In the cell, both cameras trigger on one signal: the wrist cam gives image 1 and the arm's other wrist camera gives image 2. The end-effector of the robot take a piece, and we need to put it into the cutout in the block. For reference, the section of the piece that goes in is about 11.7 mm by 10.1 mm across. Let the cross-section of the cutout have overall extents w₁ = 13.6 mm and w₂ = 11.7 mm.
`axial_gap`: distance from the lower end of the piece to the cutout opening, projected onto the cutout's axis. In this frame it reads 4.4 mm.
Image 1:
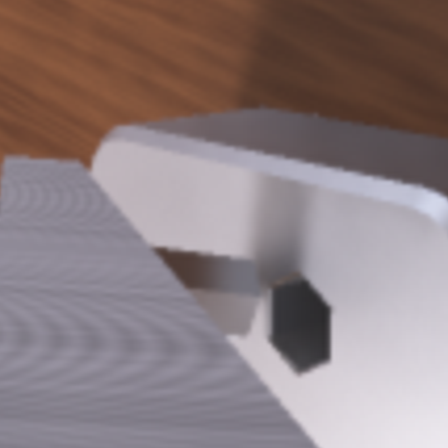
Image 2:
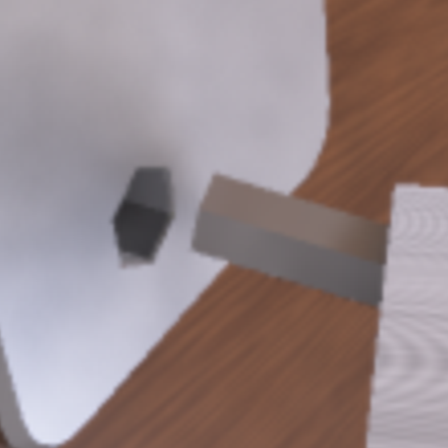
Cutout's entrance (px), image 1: (298, 323)
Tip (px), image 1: (239, 299)
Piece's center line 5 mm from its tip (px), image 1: (206, 295)
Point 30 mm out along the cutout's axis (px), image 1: (106, 373)
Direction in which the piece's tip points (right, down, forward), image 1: [0.93, 0.16, 0.34]
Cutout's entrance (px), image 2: (145, 216)
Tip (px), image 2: (205, 213)
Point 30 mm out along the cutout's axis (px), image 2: (363, 275)
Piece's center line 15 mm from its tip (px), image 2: (317, 247)
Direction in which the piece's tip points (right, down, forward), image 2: [-0.96, -0.29, 0.00]
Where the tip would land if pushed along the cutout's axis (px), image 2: (176, 205)
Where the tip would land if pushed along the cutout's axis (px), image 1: (265, 293)

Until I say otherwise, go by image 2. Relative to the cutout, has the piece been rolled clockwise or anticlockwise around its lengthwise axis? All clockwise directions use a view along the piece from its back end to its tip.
Clockwise

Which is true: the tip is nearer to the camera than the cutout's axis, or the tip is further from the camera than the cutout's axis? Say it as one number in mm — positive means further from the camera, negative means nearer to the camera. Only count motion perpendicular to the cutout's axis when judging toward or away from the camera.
6.8

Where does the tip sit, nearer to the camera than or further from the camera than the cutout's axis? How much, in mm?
6.8 mm further

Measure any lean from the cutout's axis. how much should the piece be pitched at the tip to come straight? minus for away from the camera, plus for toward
-19°

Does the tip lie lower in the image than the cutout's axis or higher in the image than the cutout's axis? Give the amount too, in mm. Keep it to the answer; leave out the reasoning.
2.3 mm higher

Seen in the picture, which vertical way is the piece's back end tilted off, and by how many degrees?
Down, 2°

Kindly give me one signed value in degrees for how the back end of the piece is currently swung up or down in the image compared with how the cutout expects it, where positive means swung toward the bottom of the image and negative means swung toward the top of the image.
+2°
